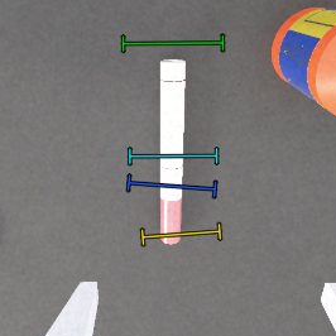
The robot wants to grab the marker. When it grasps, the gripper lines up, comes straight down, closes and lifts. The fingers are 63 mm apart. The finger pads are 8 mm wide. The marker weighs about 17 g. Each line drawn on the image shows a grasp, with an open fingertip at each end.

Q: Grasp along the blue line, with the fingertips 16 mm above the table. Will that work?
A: No
